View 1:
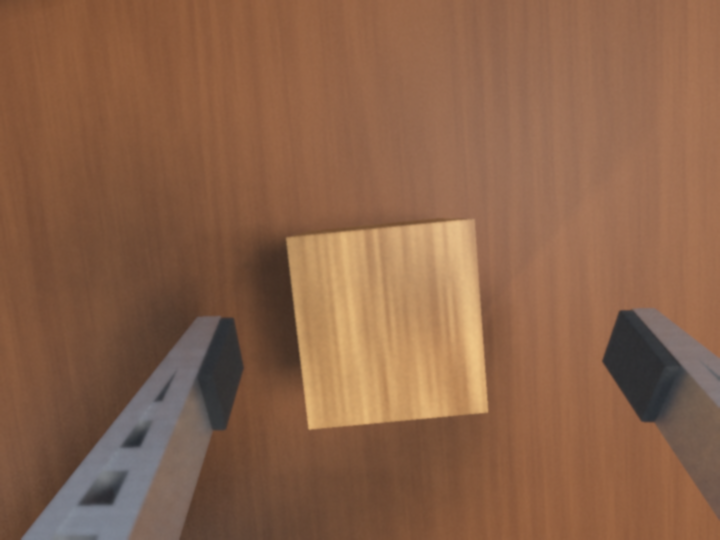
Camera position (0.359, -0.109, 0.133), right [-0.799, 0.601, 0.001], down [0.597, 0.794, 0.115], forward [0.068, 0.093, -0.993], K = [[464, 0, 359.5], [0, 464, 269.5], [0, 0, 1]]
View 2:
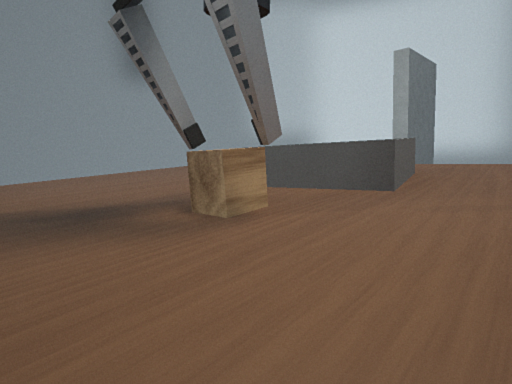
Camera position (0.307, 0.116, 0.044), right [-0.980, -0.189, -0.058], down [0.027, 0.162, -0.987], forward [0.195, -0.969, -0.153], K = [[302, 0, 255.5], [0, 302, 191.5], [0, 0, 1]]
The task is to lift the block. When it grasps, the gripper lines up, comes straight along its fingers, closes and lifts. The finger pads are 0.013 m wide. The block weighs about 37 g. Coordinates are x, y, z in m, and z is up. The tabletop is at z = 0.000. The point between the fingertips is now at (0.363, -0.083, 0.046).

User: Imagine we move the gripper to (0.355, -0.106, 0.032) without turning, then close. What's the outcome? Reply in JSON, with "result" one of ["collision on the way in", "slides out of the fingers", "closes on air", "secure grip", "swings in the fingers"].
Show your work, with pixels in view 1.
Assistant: Open fingertips: (219, 216) and (545, 210)
Their height above the table: 0.032 m
Way in: clear.
The fingers overlap it by 0.015 m from their tips.
Width at the pads: 0.037 m
Once gripped, the pads press on it head-on.
Weight: about 37 g
Center of mass: (383, 306)
The pads can hold that.
Answer: {"result": "secure grip"}

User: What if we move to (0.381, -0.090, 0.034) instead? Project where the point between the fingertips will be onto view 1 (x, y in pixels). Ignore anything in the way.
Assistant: (332, 344)

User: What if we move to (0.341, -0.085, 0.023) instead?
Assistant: (479, 250)
